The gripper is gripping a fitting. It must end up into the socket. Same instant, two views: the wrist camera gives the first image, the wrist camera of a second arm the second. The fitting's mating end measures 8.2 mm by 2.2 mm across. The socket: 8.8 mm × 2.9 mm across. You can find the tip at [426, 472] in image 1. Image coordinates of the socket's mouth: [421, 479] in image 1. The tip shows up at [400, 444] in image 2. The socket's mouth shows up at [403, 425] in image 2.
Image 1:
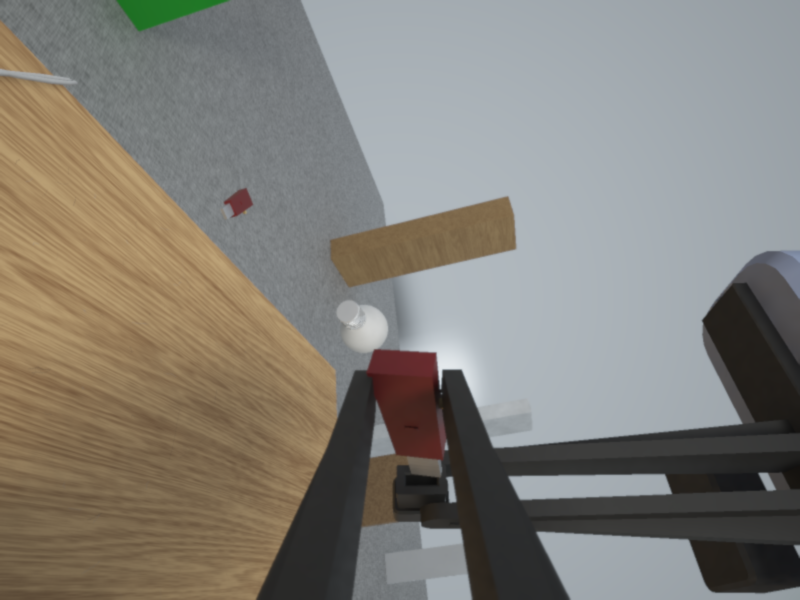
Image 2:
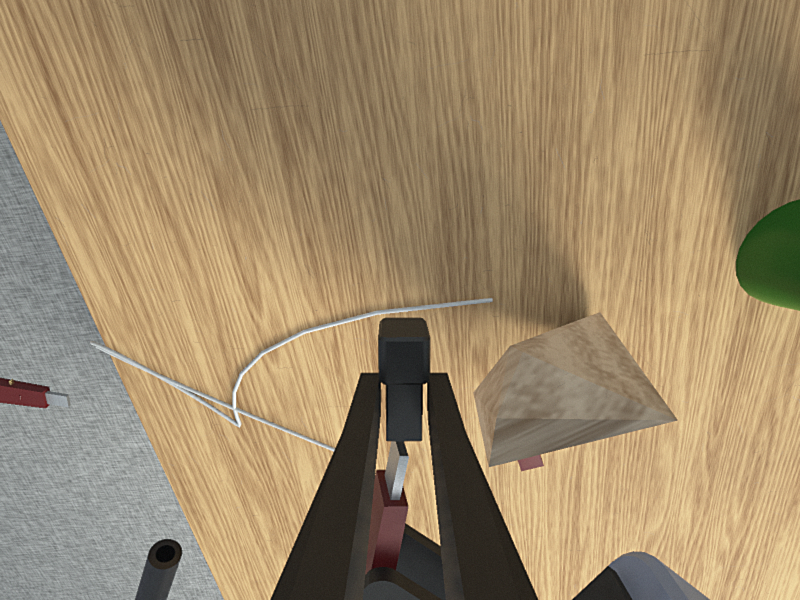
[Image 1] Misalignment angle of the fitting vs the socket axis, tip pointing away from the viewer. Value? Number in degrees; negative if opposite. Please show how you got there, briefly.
If it were straight, the fitting would be seen about 19° from end-on
It's seen about 29° from end-on
Its tail end leans 29 - 19 = 10° away from the viewer, so its tip points toward the viewer
So: -10
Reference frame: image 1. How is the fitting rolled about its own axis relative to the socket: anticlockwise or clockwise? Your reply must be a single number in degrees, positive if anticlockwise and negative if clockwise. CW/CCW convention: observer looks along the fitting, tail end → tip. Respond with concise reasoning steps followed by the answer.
Across its tip, its midline runs from [413, 470] to [441, 473]
Matched to the socket, that would run from [412, 473] to [441, 471]
So it's rolled about 11° clockwise
So: -11
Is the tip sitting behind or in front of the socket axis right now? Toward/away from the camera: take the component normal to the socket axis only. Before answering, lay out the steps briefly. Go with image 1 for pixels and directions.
Image 1: tip at [426, 472], socket at [421, 479]
Image 2: tip at [400, 444], socket at [403, 425]
Let g be the gap along the axis, d the offset away from image 1's camera, and s the offset to the right in image 1
s ≈ 1.4 mm
In image 1 it looks 1.9 mm out along the axis: 0.3 g + 0.95 d - 0.02 s = 1.9
In image 2 it looks 4.2 mm out along the axis: 0.88 g + 0.05 d + 0.47 s = 4.2
Solving: g = 4.0 mm, d = 0.8 mm
So: behind
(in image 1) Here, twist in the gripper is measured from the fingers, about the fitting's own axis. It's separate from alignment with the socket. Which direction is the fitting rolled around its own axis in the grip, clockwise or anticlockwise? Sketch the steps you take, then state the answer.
Across its tip, its midline runs from [413, 470] to [441, 473]
Square in the fingers, that would run from [412, 473] to [441, 471]
So it's rolled about 12° clockwise
So: clockwise
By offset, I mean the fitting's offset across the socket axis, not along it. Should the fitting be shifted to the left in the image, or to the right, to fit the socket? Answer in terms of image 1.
It should be shifted to the left.
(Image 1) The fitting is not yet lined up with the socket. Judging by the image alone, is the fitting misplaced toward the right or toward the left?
Toward the right
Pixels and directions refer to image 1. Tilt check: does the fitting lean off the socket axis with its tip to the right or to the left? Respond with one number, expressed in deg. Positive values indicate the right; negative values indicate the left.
8
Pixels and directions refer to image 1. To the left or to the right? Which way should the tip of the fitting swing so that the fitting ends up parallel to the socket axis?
left
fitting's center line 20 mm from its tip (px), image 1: [417, 431]
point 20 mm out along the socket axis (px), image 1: [422, 452]
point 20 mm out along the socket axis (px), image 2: [403, 501]
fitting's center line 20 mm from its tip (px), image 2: [386, 511]
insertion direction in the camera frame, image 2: [0.00, -0.98, -0.22]
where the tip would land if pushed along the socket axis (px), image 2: [400, 429]
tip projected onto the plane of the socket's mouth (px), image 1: [426, 476]
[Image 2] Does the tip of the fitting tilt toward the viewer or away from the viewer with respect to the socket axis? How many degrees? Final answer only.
7° toward
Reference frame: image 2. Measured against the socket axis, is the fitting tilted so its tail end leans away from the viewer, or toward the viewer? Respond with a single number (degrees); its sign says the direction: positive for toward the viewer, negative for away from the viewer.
-7
